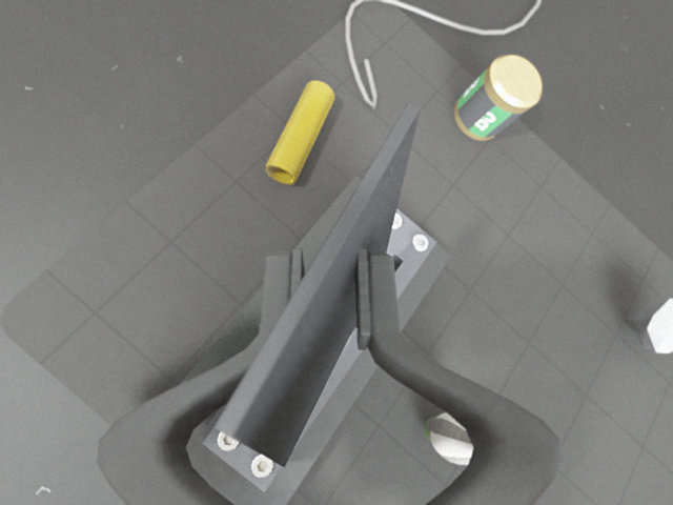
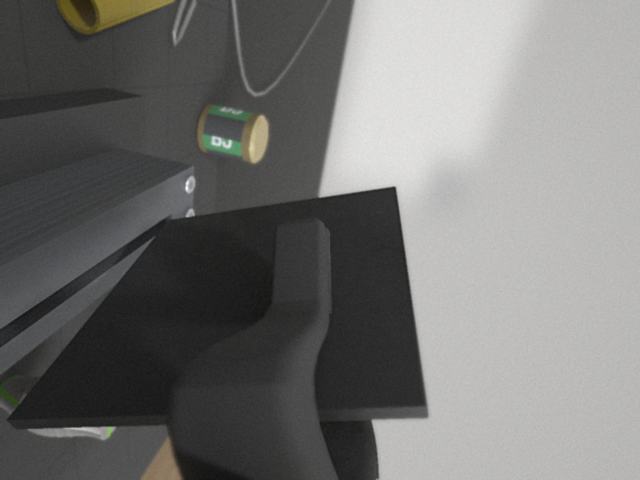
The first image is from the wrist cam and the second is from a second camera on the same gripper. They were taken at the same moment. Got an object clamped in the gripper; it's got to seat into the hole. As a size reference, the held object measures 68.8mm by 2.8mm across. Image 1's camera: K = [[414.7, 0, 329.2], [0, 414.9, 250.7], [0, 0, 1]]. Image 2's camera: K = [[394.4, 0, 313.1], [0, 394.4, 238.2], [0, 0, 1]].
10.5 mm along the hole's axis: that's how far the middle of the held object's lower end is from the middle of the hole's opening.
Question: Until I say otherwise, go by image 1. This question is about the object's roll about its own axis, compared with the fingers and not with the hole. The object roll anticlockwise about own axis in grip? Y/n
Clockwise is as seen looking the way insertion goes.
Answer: No
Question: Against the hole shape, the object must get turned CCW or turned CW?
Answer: CW
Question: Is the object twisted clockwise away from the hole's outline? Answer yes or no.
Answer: No
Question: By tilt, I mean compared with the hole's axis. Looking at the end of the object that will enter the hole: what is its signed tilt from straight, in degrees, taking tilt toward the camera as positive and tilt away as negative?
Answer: -12.6°
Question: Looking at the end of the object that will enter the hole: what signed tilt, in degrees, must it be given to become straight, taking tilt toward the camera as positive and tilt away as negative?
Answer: 12.6°
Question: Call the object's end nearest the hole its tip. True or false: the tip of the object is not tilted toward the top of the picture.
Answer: True
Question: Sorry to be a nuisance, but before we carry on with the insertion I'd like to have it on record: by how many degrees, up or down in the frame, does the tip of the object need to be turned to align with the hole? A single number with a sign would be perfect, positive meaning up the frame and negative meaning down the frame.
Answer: +17.5°
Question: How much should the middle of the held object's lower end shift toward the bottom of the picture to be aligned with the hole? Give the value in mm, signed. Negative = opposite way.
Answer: -7
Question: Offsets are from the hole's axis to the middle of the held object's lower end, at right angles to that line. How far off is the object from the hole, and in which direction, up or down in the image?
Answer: 7 mm down
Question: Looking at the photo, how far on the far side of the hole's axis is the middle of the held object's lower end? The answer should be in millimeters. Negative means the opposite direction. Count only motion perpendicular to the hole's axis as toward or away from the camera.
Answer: -7
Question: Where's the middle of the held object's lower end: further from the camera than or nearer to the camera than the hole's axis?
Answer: Nearer
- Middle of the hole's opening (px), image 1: [345, 332]
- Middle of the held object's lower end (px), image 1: [335, 355]
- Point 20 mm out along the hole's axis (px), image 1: [364, 328]
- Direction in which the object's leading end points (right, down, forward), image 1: [0.00, 0.50, 0.86]
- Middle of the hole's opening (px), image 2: [104, 265]
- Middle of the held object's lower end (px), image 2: [113, 295]
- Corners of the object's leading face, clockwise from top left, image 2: [167, 220], [171, 227], [15, 428], [5, 419]
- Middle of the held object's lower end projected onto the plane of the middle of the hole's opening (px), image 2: [75, 284]
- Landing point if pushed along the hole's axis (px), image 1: [327, 355]
